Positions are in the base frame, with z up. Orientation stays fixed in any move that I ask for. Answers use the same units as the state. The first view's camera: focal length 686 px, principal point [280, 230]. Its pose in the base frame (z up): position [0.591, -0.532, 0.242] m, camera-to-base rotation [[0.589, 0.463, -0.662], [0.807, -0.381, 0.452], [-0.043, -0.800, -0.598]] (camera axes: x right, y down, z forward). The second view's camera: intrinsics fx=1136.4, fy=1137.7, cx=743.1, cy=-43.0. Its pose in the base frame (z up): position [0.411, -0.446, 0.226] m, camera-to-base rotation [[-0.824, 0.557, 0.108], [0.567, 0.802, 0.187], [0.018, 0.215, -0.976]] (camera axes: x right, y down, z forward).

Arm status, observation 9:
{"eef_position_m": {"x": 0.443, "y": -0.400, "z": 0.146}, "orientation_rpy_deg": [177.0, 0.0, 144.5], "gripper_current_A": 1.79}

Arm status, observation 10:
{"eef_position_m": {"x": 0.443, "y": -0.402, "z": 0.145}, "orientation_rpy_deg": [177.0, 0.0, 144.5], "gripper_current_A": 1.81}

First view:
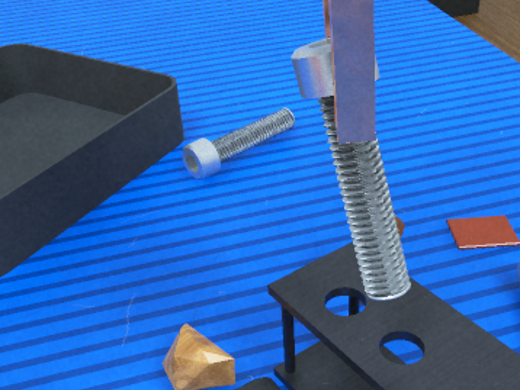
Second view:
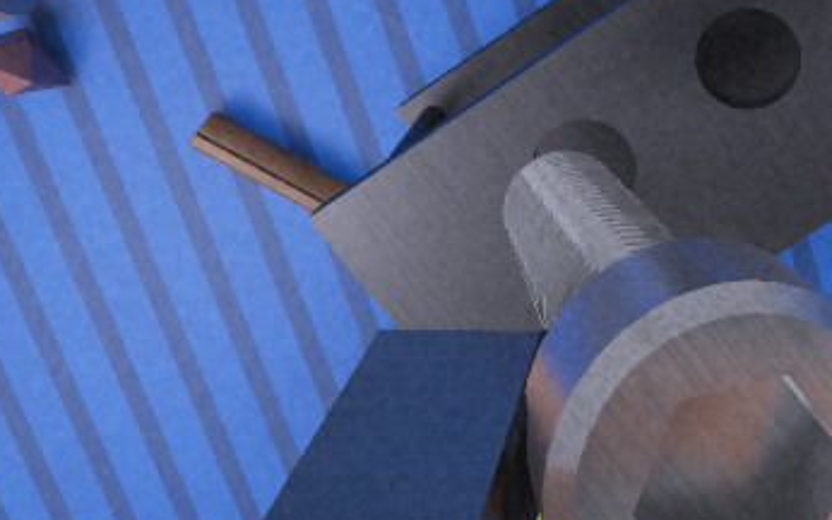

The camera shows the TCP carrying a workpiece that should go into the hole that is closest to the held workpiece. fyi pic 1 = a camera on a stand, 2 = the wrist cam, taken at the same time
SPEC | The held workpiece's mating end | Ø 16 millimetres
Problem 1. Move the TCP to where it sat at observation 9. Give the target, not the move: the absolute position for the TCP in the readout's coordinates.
{"x": 0.443, "y": -0.400, "z": 0.146}
